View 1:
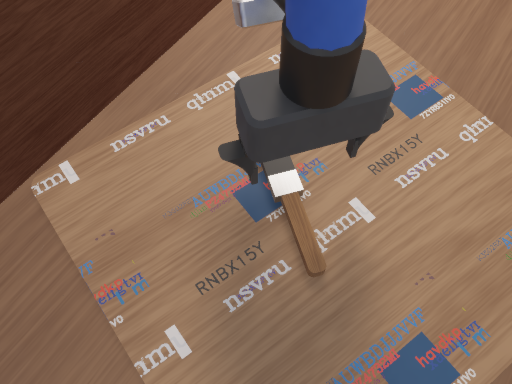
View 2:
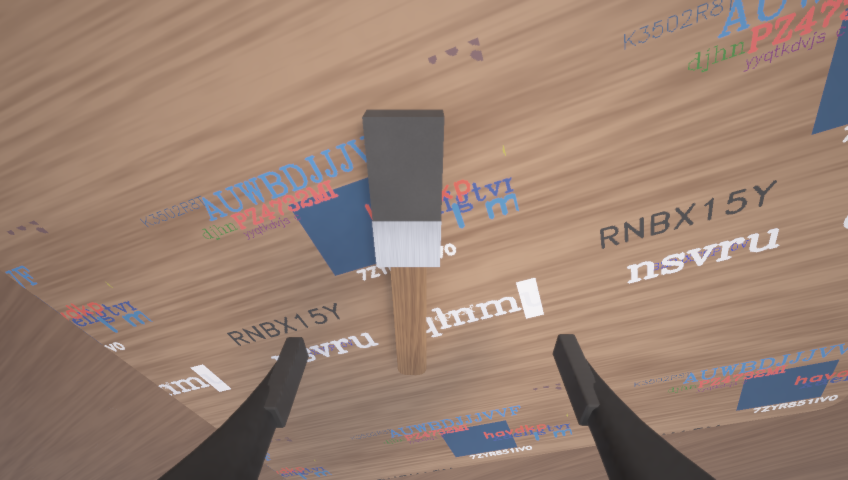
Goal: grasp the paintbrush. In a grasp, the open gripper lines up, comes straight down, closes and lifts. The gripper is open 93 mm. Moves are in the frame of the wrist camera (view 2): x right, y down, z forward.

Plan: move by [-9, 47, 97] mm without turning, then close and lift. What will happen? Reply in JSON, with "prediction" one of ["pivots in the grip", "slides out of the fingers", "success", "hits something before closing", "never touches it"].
{"prediction": "slides out of the fingers"}

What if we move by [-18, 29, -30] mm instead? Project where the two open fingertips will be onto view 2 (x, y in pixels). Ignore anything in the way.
[208, 479] and [532, 477]

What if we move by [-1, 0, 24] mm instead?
[321, 329] and [530, 327]
